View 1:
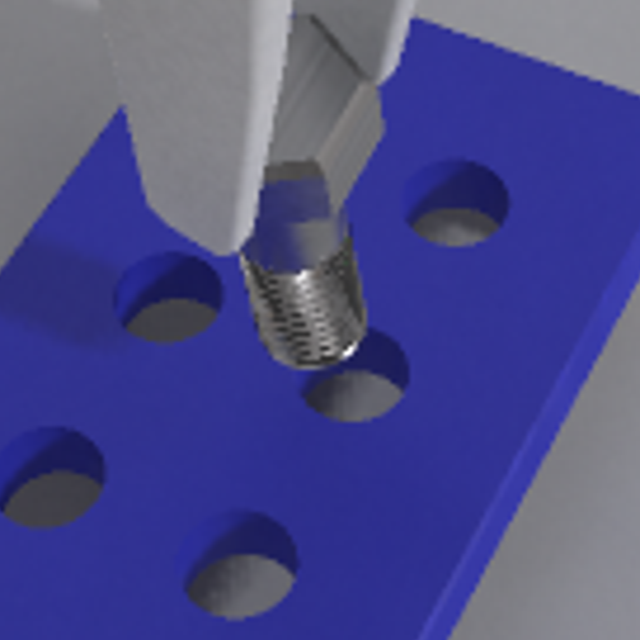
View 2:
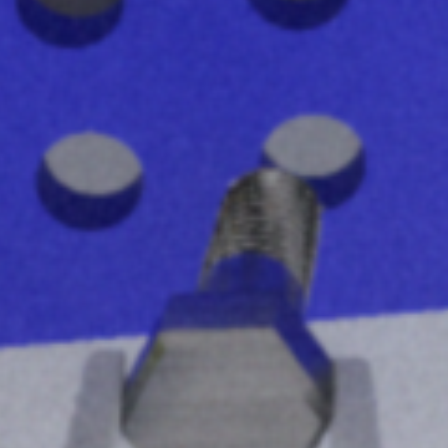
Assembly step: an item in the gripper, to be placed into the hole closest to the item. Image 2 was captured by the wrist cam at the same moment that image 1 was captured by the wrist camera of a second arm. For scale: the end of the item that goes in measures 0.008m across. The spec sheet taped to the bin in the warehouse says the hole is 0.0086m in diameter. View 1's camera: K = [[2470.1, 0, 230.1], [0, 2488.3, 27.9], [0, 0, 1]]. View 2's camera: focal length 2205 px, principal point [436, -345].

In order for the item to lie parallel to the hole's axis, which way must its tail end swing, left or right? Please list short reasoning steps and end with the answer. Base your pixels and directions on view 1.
Tip at [312, 324]
20 mm back along its center line: [277, 165]
If it were straight, that would be at [297, 144]
The difference has a component of 20.9 px left
At about 15.37 px/mm, that's 20.9 / 15.37 = 1.4 mm
Its tail end leans asin(1.4 / 20) = 4° that way, so its tip points right
So: Right

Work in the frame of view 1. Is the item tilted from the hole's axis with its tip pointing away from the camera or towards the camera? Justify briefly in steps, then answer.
If it were straight, the item would be seen about 36° from end-on
It's seen about 31° from end-on
Its tail end leans 36 - 31 = 5° towards the camera, so its tip points away from the camera
So: Away

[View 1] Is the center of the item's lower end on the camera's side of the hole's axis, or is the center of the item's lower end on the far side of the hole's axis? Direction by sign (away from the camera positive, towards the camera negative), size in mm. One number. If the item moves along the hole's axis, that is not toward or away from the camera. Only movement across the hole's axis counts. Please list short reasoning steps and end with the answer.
View 1: tip at [312, 324], hole at [351, 372]
View 2: tip at [271, 211], hole at [312, 164]
Let g be the gap along the axis, d the offset away from view 1's camera, and s the offset to the right in view 1
s ≈ -2.6 mm
In view 1 it looks 3.5 mm out along the axis: 0.57 g + 0.82 d + 0.01 s = 3.5
In view 2 it looks 3.4 mm out along the axis: 0.46 g - 0.5 d + 0.73 s = 3.4
Solving: g = 9.2 mm, d = -2.1 mm
So: -2.1
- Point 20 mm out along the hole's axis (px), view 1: [340, 205]
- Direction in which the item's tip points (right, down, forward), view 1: [0.14, 0.61, 0.78]
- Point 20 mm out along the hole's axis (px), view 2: [315, 297]
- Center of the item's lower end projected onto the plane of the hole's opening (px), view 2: [272, 154]
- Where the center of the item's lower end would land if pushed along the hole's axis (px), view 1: [318, 398]
